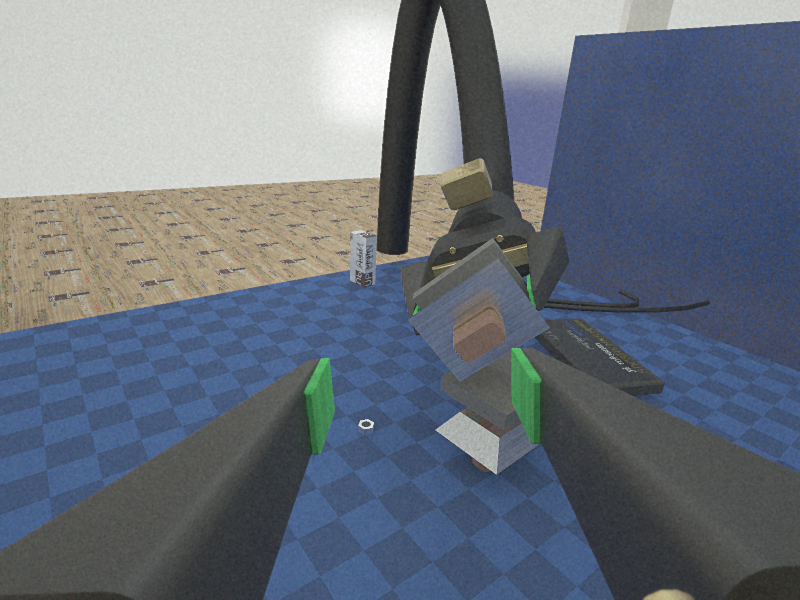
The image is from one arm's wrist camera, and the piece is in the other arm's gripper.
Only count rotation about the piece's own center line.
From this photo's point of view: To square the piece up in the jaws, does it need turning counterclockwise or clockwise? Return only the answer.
Clockwise

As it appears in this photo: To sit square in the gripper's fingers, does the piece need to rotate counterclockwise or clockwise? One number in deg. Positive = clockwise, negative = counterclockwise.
+20
